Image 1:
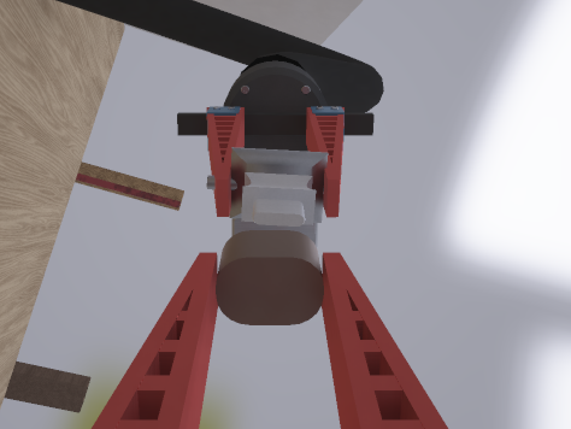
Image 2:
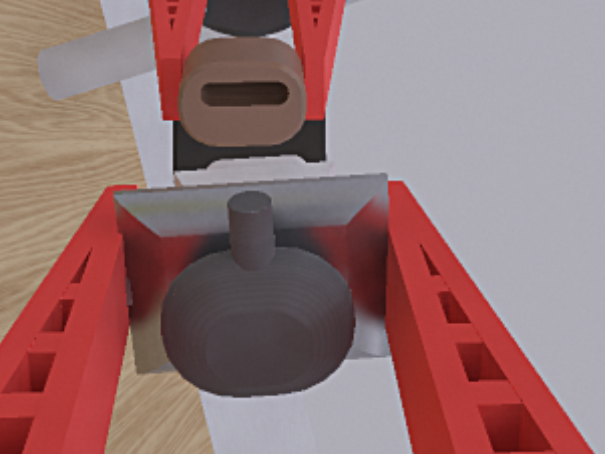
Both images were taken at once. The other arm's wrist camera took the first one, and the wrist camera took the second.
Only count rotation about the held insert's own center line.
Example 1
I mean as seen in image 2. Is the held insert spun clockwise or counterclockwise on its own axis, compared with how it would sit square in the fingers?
counterclockwise
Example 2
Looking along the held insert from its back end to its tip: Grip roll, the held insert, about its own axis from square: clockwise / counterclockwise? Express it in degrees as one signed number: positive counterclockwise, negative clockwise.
3
